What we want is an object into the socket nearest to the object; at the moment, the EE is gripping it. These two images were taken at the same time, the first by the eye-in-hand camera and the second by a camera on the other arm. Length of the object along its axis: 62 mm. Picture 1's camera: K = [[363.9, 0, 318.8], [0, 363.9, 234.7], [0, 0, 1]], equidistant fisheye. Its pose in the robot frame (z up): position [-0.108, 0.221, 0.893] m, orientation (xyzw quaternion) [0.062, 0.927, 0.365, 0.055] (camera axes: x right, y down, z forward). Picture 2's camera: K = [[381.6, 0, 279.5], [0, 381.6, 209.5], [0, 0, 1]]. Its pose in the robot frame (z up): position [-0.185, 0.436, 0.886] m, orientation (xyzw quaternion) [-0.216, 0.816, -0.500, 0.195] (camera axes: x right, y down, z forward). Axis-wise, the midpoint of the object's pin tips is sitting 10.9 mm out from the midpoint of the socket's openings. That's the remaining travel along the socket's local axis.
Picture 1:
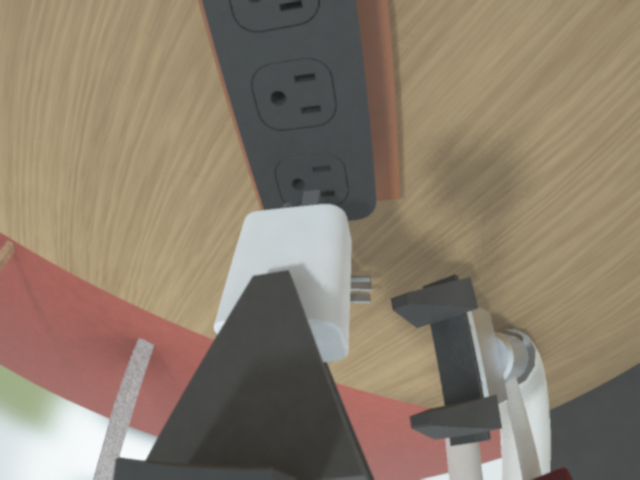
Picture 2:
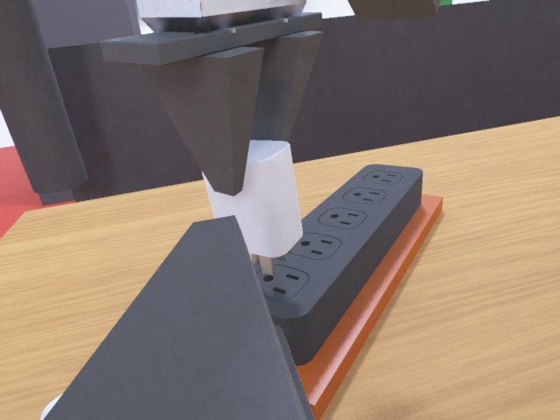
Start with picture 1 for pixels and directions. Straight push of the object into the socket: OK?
Not yet. Swing the object's back end 3° nearer to the camera, pivoting on its tip. Twist it 2° clockwise, as seen from its back end. Move the object 2.4 mm to the right and 3.6 mm nearer to the camera. Then push it straight in.
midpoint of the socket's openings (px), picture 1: (311, 182)
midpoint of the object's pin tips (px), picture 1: (302, 204)
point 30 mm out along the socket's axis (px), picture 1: (305, 231)
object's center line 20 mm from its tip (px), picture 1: (297, 241)
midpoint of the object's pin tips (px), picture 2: (266, 264)
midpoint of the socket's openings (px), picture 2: (277, 281)
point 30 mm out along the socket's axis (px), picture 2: (271, 230)
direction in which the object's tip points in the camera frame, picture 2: [0.15, 0.88, 0.45]
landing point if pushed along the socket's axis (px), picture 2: (269, 282)
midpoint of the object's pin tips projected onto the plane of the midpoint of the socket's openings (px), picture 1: (305, 189)
